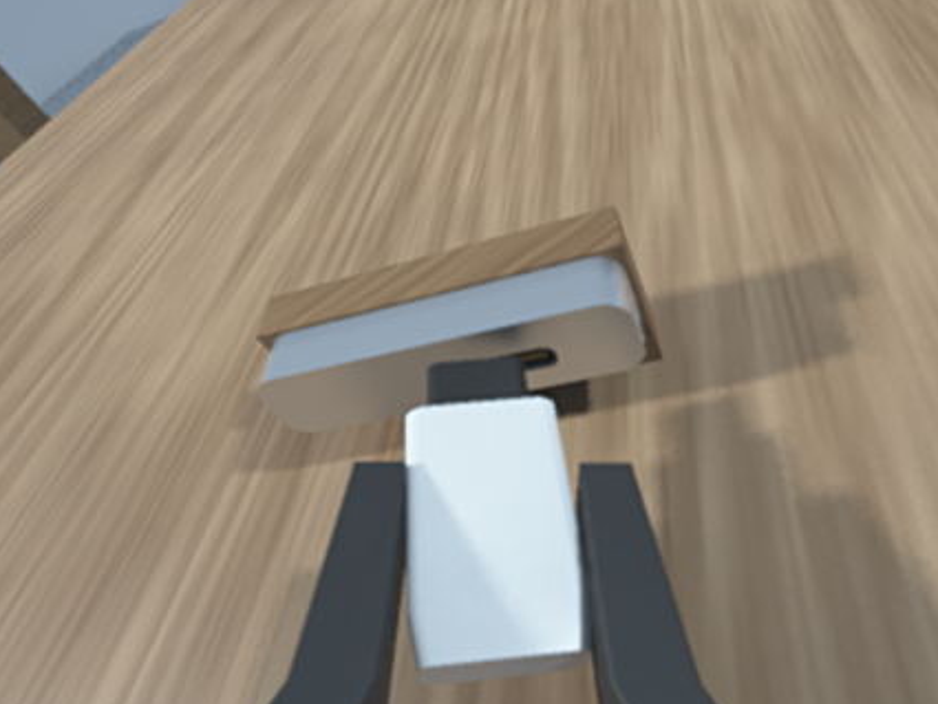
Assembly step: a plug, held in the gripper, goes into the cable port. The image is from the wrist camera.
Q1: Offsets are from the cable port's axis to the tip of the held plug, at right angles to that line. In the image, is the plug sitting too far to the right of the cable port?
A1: No
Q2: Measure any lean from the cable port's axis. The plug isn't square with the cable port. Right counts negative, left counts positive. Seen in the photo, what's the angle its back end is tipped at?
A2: -7°
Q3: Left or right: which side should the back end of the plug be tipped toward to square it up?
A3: Left
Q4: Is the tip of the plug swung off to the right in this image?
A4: No.
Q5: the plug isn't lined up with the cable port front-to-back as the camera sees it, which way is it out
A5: forward, toward the camera
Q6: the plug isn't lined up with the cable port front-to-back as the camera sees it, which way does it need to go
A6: back, away from the camera
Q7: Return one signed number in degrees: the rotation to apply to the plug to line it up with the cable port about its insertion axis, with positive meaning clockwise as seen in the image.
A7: -21
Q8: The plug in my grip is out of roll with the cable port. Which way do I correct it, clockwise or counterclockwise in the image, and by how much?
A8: Counterclockwise, by 21°.
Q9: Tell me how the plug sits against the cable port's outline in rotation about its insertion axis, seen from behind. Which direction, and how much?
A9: Clockwise, 21 degrees
